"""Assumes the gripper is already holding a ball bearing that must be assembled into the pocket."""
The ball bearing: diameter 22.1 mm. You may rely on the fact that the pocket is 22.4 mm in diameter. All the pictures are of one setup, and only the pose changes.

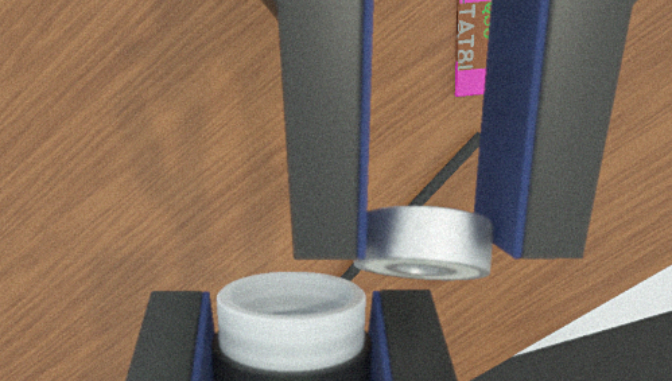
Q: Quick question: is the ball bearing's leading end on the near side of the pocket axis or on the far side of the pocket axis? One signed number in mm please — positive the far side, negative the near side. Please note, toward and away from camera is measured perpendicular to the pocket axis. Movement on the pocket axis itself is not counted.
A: -5.2
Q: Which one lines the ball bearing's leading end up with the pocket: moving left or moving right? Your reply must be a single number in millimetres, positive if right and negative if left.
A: -22.0
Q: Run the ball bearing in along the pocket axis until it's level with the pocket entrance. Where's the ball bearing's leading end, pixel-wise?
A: (418, 306)

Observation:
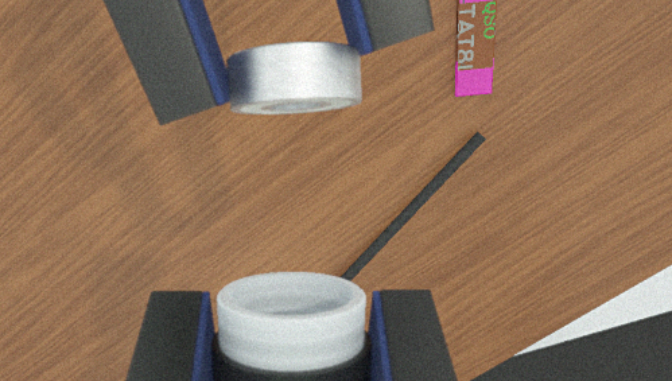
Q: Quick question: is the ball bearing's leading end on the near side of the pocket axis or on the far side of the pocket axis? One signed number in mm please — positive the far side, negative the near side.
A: +4.7
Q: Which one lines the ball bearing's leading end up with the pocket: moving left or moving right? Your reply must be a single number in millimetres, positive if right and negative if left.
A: -1.0
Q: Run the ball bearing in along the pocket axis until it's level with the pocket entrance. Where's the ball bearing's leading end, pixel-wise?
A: (296, 284)

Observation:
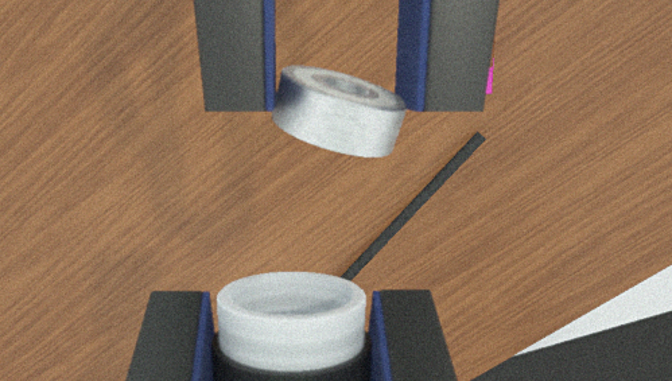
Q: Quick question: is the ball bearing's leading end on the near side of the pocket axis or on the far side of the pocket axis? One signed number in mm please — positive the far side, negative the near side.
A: +8.2
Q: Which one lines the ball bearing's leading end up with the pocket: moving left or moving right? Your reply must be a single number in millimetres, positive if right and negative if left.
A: -7.2
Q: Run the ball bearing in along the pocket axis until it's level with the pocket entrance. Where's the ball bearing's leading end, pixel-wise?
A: (330, 279)

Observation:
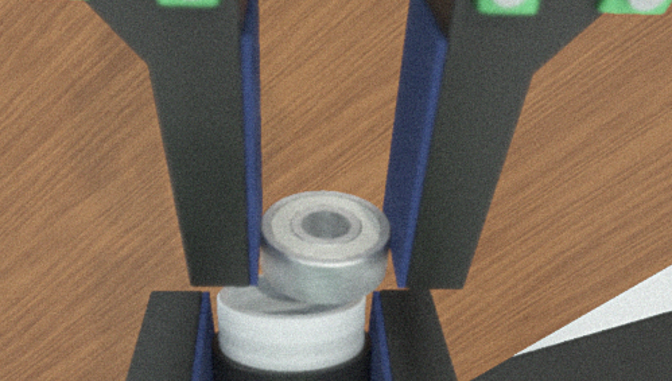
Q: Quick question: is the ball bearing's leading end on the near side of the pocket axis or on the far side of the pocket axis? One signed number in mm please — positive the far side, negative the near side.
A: 0.0
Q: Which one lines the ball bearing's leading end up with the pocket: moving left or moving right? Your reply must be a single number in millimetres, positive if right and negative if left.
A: -5.7
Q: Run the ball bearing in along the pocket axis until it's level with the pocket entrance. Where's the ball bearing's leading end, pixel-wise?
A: (323, 293)

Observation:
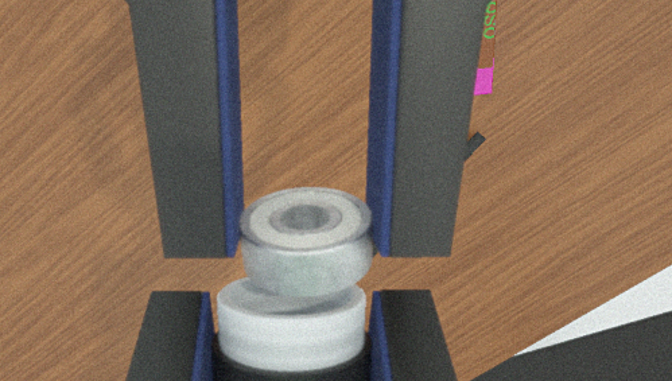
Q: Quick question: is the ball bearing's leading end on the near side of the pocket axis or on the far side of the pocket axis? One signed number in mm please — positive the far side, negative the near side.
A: -2.4
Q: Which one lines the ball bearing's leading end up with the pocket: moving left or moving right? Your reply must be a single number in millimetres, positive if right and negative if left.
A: -2.8
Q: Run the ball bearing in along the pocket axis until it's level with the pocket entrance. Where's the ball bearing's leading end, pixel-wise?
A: (307, 297)

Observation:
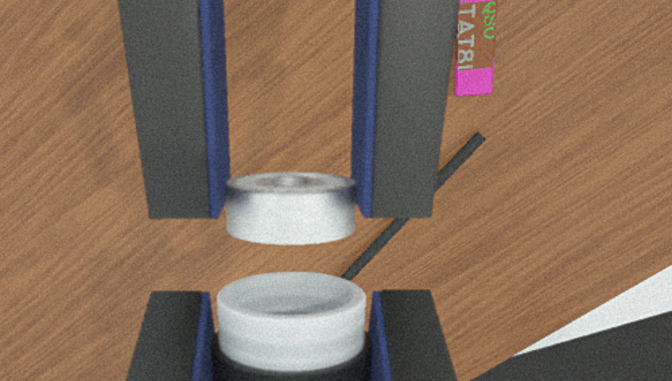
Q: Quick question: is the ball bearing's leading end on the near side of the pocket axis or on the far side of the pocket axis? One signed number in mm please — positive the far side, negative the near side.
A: 0.0
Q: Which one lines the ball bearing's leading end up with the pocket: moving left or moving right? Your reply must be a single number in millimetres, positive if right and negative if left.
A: 0.0
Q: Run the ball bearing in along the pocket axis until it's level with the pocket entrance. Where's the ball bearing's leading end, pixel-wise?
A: (291, 293)

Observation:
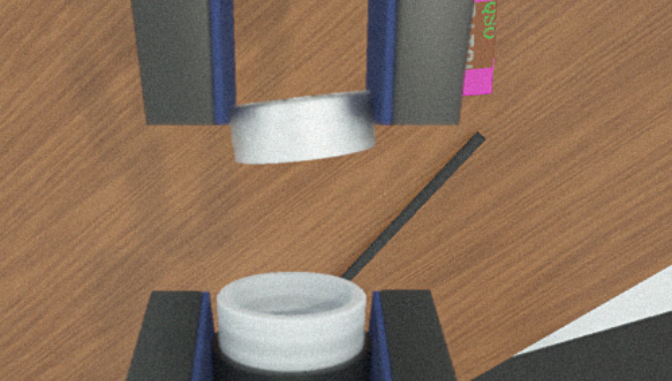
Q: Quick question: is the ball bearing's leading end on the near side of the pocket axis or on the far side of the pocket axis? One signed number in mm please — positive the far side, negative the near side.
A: -5.5
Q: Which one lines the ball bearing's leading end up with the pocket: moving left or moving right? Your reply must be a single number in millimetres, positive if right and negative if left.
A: -2.3
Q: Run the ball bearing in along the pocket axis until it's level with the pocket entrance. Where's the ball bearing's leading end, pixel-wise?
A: (304, 303)

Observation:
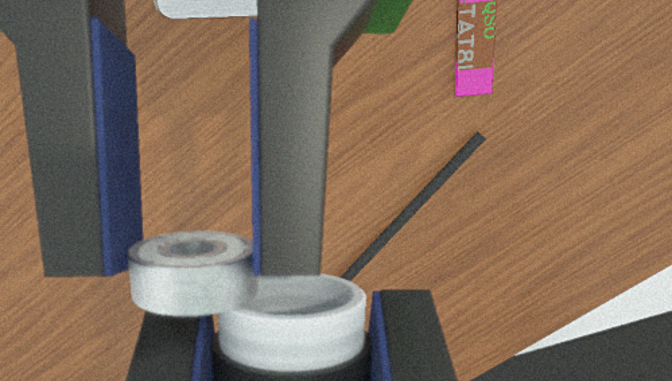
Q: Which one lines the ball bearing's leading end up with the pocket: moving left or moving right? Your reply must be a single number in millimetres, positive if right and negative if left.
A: +17.0
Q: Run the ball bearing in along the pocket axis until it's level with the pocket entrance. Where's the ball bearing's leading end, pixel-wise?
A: (195, 294)
